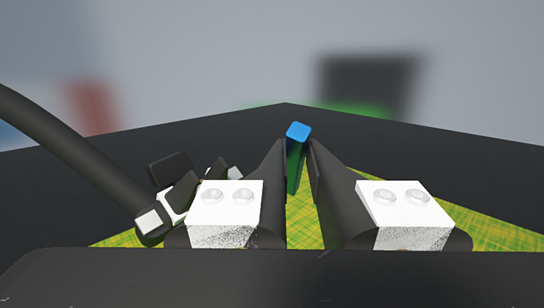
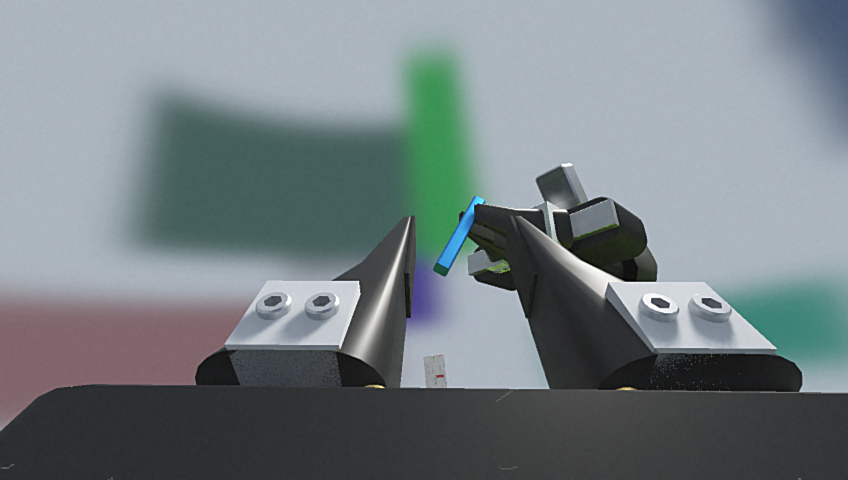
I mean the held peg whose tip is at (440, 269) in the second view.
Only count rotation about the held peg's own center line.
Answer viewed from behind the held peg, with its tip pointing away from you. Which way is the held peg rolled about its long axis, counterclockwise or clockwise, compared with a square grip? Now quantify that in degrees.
28° clockwise
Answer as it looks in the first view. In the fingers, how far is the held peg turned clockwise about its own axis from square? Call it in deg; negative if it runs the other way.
28
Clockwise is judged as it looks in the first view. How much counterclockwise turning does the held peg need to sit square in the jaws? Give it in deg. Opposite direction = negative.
28
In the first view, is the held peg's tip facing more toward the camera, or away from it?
away
